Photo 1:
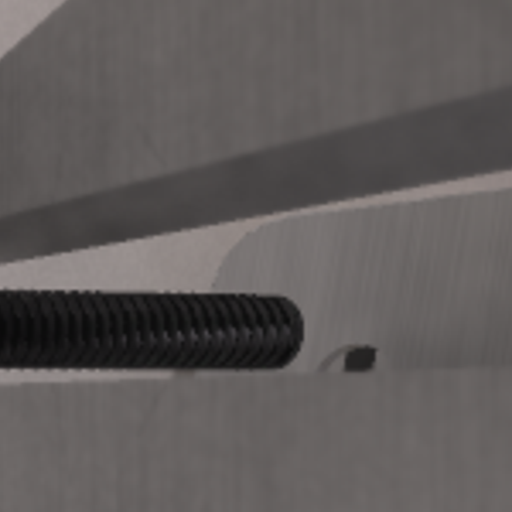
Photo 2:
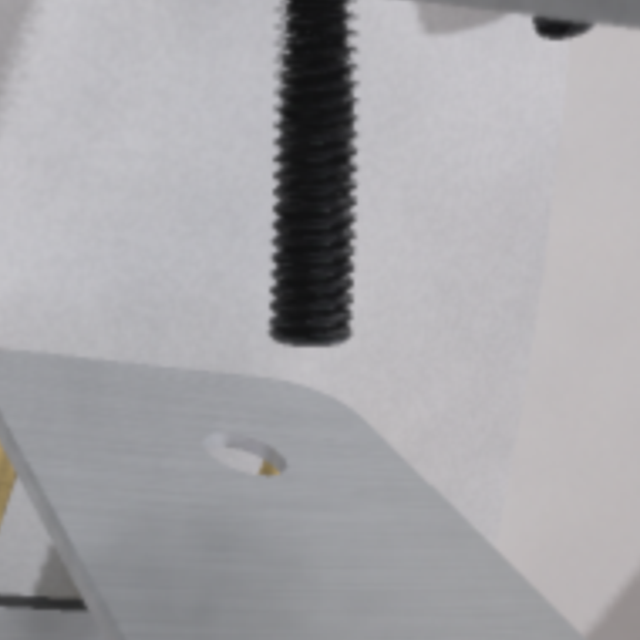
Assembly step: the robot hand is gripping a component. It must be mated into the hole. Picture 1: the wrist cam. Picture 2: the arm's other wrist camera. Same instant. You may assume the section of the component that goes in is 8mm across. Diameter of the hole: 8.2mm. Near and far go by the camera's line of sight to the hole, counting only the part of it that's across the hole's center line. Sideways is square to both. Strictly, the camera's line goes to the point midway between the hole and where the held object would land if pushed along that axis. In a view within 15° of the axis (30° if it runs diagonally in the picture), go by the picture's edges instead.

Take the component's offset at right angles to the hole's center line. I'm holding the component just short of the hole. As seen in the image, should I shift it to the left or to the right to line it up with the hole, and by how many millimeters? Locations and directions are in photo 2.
To the left, 1.9 mm
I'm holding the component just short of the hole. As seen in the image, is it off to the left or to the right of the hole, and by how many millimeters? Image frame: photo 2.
To the right, 1.9 mm
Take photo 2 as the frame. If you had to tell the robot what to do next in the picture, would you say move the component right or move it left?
I'd say move it left.
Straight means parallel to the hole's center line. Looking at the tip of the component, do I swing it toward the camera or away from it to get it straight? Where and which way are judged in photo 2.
Away
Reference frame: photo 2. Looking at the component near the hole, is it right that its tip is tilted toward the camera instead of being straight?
Yes
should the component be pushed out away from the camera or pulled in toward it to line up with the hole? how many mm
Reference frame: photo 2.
pulled in toward the camera, 1.4 mm
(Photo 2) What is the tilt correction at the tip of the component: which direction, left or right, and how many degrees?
Left, 17°
